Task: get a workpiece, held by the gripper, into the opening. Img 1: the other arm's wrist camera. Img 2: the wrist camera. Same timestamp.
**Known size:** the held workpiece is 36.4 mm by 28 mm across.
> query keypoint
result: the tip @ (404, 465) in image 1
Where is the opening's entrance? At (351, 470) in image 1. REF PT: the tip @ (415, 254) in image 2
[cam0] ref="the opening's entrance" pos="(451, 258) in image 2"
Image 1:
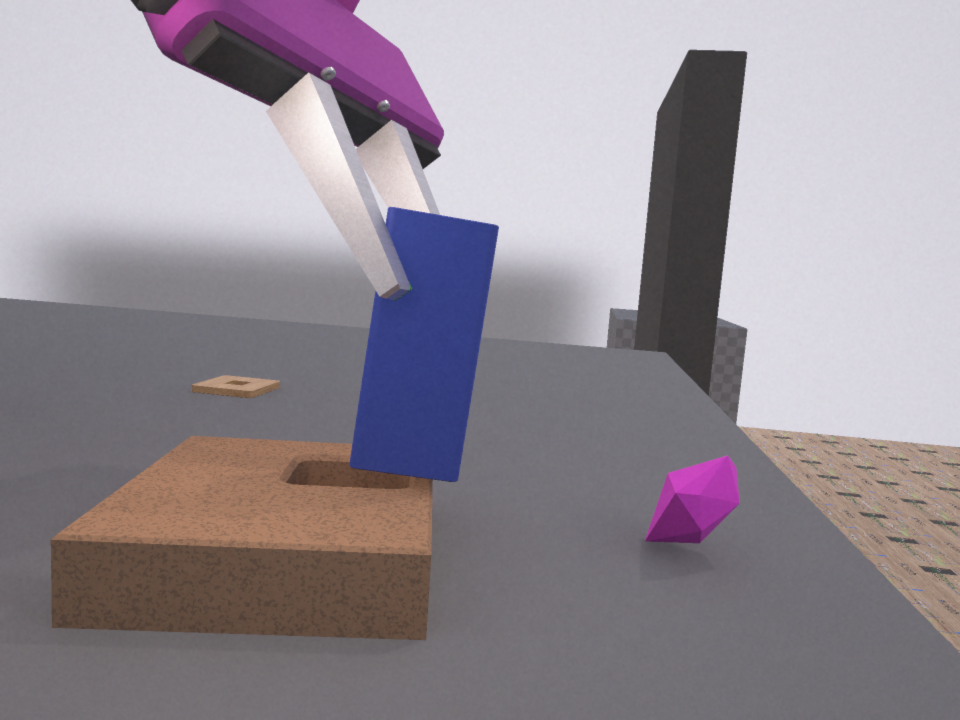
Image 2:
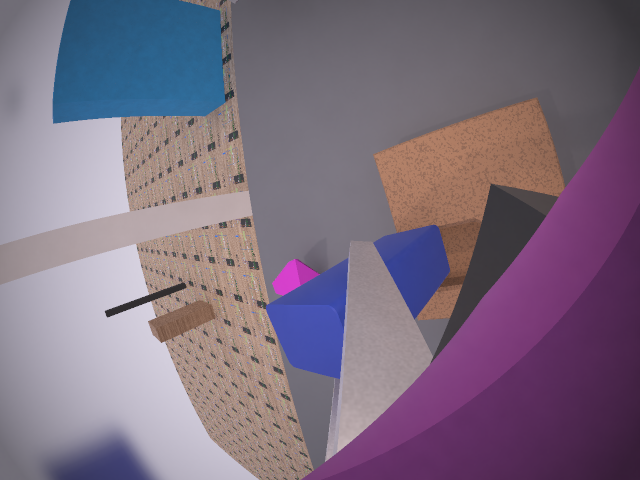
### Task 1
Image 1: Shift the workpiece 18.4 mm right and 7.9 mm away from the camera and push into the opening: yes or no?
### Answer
No. That move goes the wrong way. Tilt the workpiece's rear end 6 degrees left and 3 degrees towards the camera, pivoting on its tip. Move the workpiece 18.4 mm left and 7.9 mm away from the camera. Then guide it straight in.
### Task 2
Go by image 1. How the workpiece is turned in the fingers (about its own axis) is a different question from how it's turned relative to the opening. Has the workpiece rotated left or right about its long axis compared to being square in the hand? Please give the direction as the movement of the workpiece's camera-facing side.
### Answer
right
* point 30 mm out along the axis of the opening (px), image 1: (355, 387)
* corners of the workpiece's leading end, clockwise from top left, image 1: (355, 449), (454, 463), (458, 483), (348, 468)
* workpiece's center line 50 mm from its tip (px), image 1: (426, 323)
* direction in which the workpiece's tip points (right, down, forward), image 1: [-0.16, 0.98, 0.07]
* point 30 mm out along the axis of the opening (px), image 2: (438, 277)
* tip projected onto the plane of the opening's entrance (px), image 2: (417, 252)
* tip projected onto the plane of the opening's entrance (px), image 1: (403, 478)
